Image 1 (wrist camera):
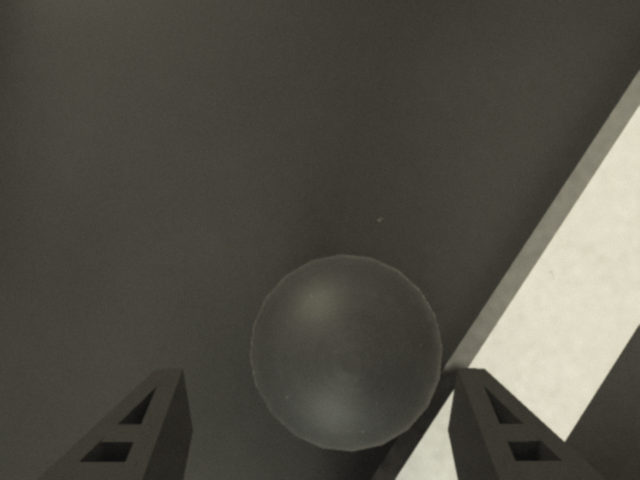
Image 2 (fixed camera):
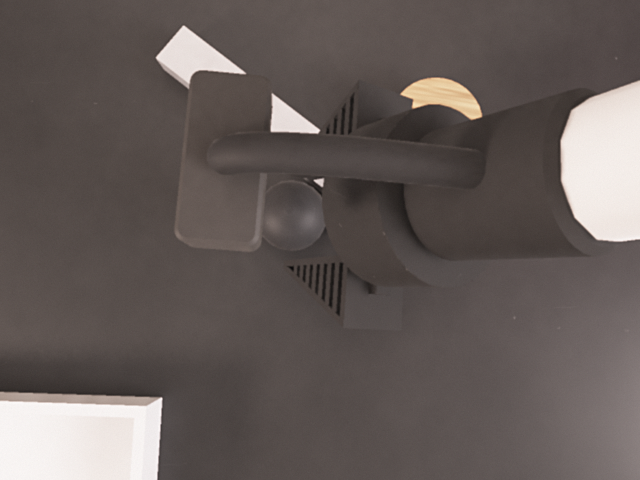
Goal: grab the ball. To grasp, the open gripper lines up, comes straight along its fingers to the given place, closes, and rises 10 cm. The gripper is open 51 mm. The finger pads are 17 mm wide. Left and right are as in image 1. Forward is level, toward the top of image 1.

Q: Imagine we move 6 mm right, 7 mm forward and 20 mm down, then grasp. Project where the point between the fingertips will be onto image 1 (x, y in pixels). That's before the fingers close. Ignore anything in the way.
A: (344, 353)

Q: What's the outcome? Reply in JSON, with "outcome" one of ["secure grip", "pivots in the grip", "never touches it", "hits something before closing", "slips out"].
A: {"outcome": "secure grip"}

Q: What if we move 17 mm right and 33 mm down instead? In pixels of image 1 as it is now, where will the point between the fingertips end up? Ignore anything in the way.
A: (390, 374)
